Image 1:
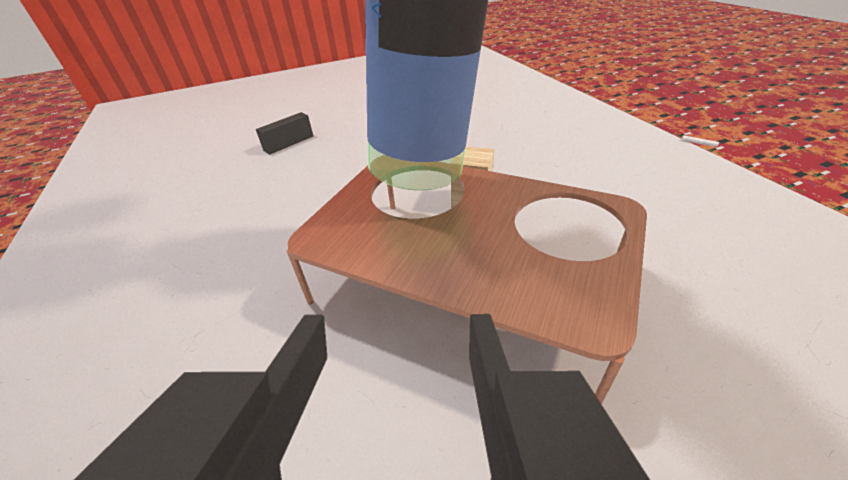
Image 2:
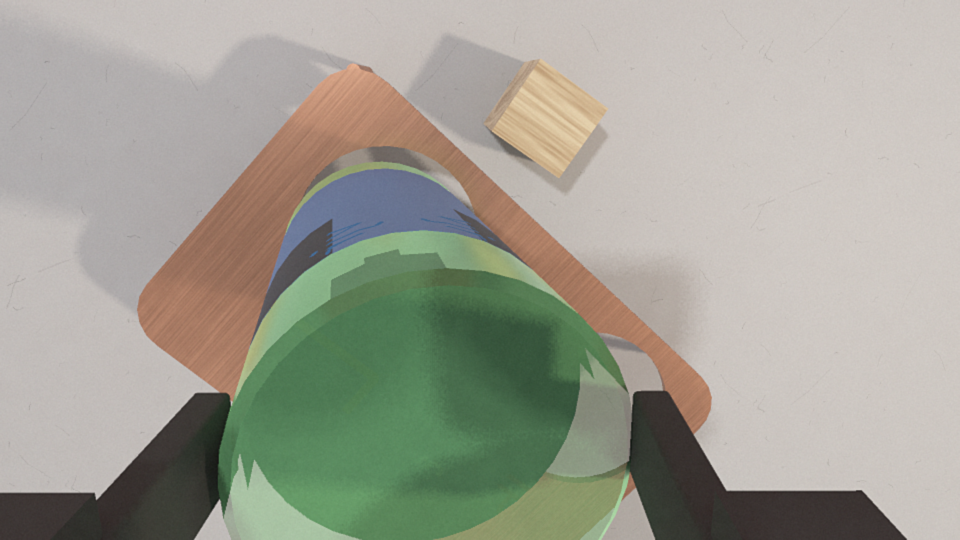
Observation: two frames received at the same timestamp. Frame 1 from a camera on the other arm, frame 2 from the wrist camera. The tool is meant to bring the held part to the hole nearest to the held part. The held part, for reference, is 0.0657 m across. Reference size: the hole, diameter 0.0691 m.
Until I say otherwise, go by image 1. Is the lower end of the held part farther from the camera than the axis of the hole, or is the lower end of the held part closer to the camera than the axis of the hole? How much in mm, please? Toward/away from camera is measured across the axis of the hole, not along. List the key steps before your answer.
Image 1: leading end at (415, 167), hole at (417, 189)
Image 2: leading end at (380, 255), hole at (387, 238)
Let g be the gap along the axis, d the offset away from image 1's camera, and s the offset to the right in image 1
s ≈ -0.5 mm
In image 1 it looks 15.5 mm out along the axis: 0.83 g + 0.55 d = 15.5
In image 2 it looks 6.3 mm out along the axis: 0.24 g - 0.97 d - 0.08 s = 6.3
Solving: g = 19.7 mm, d = -1.6 mm
Final answer: Closer, 1.6 mm
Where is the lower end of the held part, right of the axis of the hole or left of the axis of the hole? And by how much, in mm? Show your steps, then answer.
Leading end at (415, 167), hole at (417, 189)
Gap along the axis ≈ 19.7 mm
Pushed straight in, it lands at (417, 191)
Its miss has a component of 0.6 px left
Scale that way ≈ 1.36 px/mm
Offset = 0.6 / 1.36 = 0.4 mm
Final answer: Left, 0.4 mm
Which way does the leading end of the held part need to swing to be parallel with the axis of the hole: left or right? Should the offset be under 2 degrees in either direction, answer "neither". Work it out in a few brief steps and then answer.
Leading end at (415, 167)
50 mm back along its center line: (420, 94)
If it were straight, that would be at (409, 95)
The difference has a component of 11.2 px right
At about 1.62 px/mm, that's 11.2 / 1.62 = 6.9 mm
Its back end leans asin(6.9 / 50) = 8° that way, so its leading end points left
Final answer: Right
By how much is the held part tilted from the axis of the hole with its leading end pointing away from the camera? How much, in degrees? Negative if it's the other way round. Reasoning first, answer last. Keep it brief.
If it were straight, the held part would be seen about 60° from end-on
It's seen about 62° from end-on
Its back end leans 62 - 60 = 2° farther from the camera, so its leading end points closer to the camera
Final answer: -2
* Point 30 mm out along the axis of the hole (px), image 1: (414, 152)
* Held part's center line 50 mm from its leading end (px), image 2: (392, 298)
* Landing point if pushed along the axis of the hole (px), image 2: (384, 242)
